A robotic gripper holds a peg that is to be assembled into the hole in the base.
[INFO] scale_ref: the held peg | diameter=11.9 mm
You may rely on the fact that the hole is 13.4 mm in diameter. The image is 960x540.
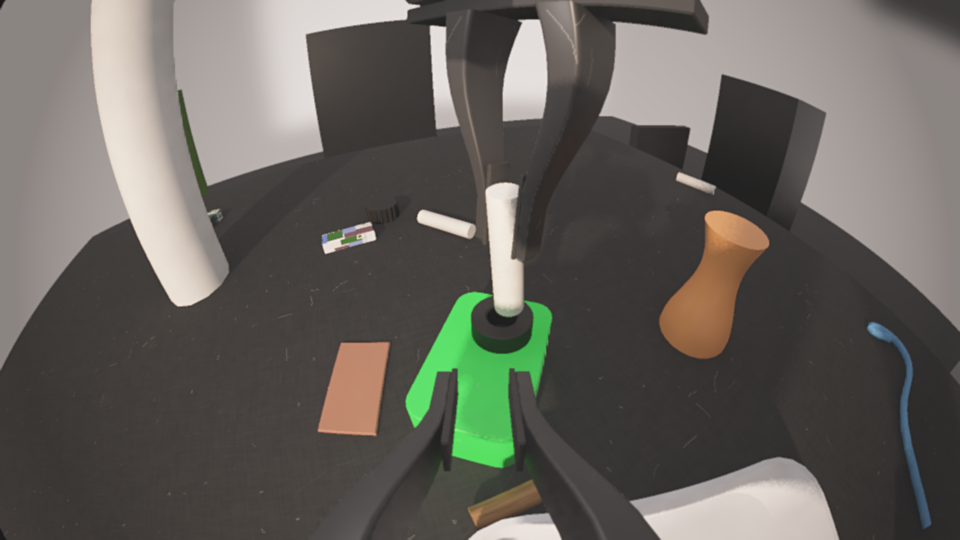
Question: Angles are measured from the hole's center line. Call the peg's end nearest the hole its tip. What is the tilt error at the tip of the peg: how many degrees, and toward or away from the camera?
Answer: 3° away from the camera
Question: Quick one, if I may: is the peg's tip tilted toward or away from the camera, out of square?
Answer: Away
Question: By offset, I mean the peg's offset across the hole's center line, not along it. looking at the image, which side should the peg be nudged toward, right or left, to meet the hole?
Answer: left
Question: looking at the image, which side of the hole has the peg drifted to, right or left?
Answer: right
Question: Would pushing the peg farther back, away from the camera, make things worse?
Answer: No
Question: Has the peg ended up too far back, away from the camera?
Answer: No
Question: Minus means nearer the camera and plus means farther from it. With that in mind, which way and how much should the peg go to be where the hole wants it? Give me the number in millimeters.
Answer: +3.4 mm
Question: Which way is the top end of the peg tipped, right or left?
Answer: It's tipped left.
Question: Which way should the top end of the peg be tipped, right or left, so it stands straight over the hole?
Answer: It should be tipped right.
